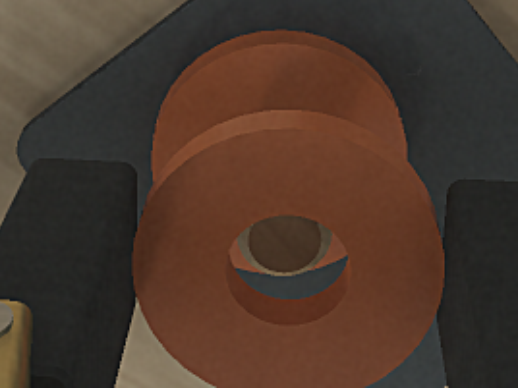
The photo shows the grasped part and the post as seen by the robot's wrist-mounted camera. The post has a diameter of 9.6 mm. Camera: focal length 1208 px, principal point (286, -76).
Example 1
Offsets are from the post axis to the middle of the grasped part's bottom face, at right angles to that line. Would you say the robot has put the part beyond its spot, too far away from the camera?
No

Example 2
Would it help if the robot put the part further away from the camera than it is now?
Yes

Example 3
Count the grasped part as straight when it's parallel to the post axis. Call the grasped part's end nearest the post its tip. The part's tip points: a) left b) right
b
